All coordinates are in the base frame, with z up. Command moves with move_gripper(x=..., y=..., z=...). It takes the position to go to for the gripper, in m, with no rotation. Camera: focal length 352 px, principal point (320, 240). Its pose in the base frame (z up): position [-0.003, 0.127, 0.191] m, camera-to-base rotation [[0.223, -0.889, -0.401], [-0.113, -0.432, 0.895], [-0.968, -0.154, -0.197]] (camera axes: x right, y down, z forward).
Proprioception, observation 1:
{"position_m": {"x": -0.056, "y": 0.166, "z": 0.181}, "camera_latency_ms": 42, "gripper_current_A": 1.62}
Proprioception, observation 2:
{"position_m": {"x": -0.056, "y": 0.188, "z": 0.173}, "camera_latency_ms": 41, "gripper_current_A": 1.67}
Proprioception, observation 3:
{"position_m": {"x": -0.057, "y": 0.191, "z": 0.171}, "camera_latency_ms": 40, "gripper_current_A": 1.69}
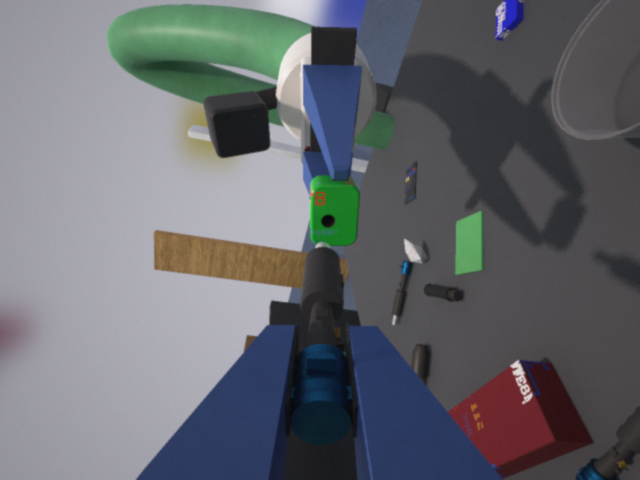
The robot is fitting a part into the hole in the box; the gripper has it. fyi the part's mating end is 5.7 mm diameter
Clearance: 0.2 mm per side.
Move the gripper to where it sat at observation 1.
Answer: move_gripper(x=-0.056, y=0.166, z=0.181)
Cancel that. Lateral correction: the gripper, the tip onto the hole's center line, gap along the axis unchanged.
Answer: move_gripper(x=-0.054, y=0.191, z=0.168)
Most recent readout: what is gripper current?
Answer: 1.69 A
